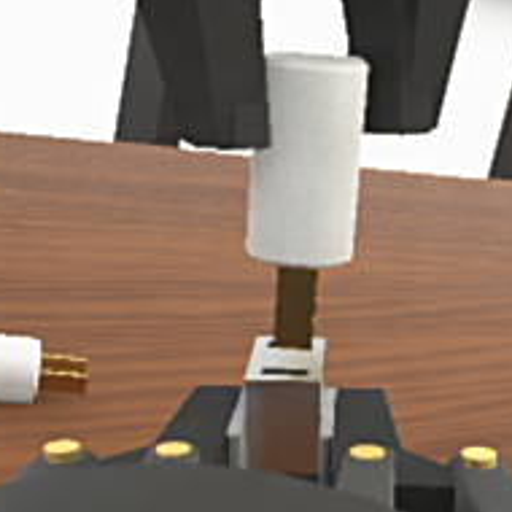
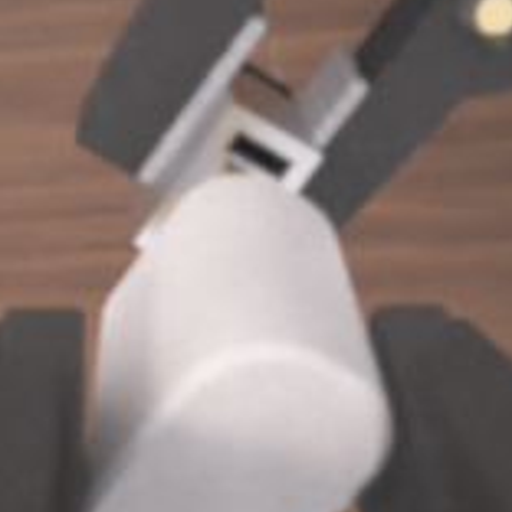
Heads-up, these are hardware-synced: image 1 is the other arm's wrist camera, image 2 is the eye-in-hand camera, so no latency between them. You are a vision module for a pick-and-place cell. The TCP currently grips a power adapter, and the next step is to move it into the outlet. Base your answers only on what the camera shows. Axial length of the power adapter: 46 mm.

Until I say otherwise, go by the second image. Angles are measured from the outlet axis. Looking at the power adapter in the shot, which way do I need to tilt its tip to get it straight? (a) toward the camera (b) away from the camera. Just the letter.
a
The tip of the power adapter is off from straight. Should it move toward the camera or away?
toward
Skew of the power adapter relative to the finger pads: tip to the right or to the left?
right
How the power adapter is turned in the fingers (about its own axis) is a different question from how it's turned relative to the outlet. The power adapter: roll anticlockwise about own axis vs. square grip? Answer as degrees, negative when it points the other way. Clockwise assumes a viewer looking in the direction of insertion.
-31
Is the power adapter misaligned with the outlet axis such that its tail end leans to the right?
no
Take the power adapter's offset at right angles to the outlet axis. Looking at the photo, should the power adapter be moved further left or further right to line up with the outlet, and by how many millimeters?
Further right, 2.2 mm
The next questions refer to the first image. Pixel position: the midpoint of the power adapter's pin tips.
(295,336)
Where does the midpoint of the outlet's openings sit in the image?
(287,357)
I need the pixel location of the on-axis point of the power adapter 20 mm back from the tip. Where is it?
(303,220)
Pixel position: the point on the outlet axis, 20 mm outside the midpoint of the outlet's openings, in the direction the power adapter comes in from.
(286,240)
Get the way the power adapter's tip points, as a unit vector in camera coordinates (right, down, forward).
[-0.08, 0.95, 0.30]
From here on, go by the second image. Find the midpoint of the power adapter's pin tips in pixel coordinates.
(211,220)
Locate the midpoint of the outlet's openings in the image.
(227,200)
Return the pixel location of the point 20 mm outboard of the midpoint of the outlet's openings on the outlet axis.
(250,293)
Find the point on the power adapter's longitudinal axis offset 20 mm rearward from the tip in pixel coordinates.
(219,313)
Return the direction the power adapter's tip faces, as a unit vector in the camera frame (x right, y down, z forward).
[0.08, -0.38, 0.92]
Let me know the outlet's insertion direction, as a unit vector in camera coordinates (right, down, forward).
[0.02, -0.41, 0.91]
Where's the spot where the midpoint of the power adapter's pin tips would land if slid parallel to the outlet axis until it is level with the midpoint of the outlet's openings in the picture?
(209,208)
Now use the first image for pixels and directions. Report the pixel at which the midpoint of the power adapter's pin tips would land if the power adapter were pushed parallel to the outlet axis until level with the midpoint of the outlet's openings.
(295,353)
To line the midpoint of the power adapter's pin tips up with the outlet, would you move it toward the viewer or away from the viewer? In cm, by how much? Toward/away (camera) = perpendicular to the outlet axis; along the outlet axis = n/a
0.18 cm toward
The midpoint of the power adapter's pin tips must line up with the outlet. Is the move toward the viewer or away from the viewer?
toward
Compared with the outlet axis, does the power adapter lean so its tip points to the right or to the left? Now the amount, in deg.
4 degrees left
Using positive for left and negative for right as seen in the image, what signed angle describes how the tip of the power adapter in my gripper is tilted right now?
4°
